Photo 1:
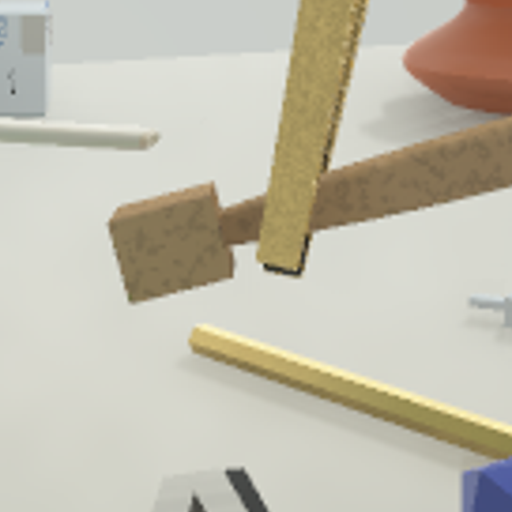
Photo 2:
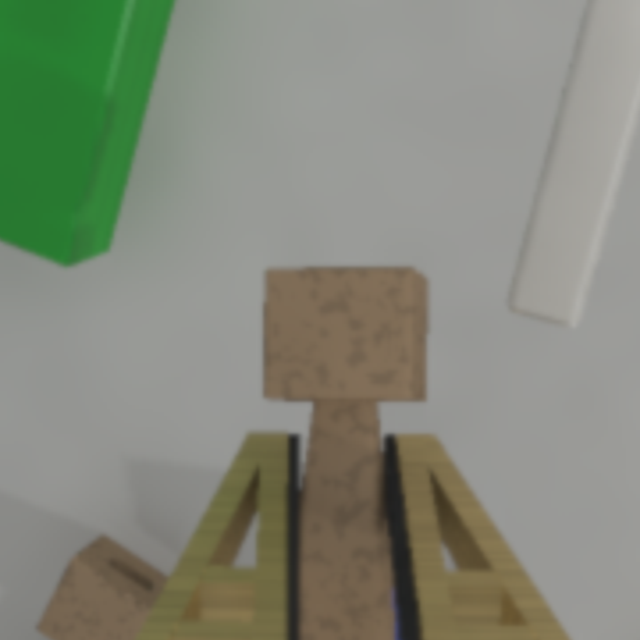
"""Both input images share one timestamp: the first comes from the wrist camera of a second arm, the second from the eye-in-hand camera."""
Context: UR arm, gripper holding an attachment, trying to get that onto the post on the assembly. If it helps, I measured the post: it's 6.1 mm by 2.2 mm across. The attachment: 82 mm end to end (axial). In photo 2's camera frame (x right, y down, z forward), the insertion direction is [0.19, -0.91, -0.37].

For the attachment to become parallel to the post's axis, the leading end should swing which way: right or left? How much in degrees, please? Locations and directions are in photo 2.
13 deg right

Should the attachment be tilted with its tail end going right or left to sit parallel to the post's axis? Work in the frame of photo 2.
left

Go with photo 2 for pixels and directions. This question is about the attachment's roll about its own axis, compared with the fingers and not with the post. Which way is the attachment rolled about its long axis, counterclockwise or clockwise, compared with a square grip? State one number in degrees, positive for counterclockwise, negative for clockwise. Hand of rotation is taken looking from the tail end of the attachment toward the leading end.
+14

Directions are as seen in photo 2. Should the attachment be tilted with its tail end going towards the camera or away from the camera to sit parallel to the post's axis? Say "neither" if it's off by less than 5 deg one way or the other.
away

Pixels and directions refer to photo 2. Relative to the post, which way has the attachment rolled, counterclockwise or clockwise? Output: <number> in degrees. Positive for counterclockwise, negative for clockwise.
-3

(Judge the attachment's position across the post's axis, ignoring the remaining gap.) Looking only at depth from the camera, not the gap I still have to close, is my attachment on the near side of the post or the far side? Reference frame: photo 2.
It's on the far side.

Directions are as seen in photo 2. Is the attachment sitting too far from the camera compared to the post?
Yes
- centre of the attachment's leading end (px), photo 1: (122, 254)
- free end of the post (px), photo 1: (152, 139)
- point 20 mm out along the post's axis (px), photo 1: (315, 150)
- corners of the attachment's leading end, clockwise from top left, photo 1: (116, 206), (138, 285), (129, 306), (106, 221)
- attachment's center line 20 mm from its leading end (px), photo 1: (299, 208)
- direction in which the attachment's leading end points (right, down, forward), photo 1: [-0.95, 0.26, 0.16]
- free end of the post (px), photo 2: (541, 318)
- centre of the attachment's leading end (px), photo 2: (347, 272)
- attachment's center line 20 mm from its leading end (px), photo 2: (344, 496)
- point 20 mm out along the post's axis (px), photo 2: (479, 541)
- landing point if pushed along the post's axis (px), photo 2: (355, 239)
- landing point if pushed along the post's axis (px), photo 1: (97, 252)
